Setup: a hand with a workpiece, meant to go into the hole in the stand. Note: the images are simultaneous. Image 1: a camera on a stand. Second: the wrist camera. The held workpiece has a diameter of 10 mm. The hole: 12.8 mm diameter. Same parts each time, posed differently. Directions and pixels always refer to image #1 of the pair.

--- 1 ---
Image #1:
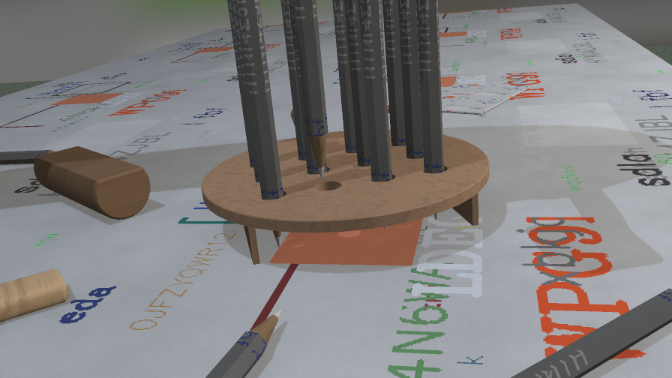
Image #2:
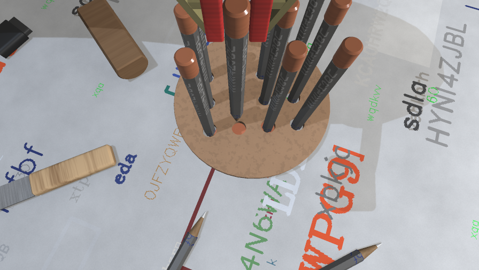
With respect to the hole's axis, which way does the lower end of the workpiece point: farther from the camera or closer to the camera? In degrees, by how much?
Farther, 2°
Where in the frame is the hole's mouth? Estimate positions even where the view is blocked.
(328, 186)
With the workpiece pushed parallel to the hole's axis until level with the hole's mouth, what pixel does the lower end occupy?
(322, 183)
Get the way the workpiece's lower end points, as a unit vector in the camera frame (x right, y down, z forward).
[0.08, 0.93, 0.37]

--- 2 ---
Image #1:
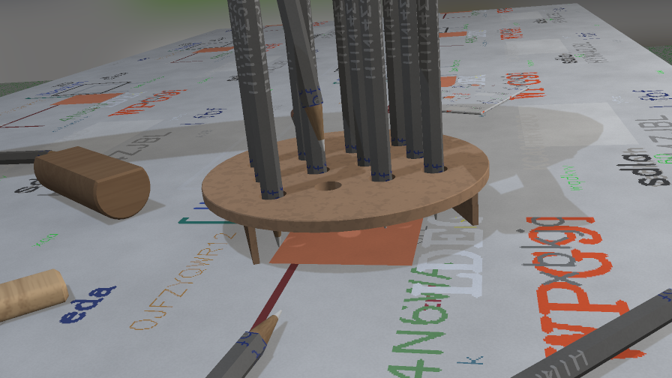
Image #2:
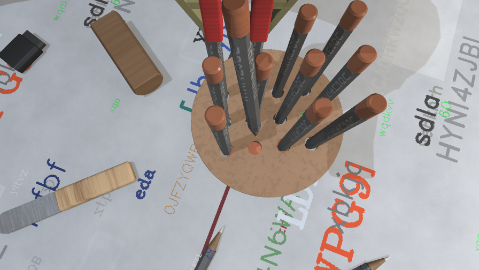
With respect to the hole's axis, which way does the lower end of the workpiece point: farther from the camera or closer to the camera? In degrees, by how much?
Closer, 8°
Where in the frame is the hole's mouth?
(328, 186)
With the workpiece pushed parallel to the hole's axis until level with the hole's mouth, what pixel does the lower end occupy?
(326, 181)
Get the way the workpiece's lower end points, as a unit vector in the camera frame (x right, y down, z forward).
[0.23, 0.95, 0.20]

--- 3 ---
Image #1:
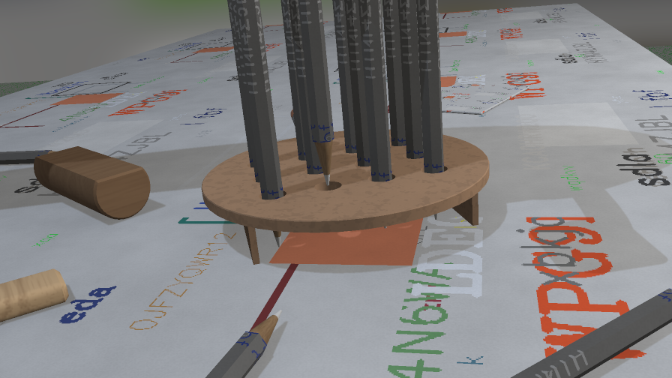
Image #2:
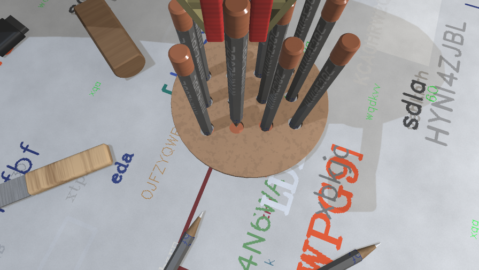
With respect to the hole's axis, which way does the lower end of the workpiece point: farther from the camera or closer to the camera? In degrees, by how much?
0°
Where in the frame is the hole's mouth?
(328, 186)
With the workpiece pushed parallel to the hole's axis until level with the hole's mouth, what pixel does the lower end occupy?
(328, 186)
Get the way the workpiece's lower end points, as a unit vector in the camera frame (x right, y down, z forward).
[0.09, 0.94, 0.33]
